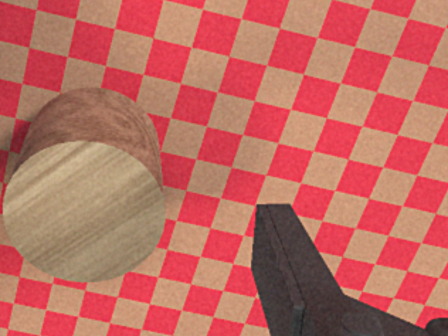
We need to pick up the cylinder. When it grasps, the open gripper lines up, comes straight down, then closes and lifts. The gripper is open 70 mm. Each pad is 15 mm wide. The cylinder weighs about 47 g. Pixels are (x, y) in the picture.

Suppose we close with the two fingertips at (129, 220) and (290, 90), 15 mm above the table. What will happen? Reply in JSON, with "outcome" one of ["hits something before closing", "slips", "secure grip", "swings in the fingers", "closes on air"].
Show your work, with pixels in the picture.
Way in: a finger hits the cylinder at (111, 258).
Answer: {"outcome": "hits something before closing"}
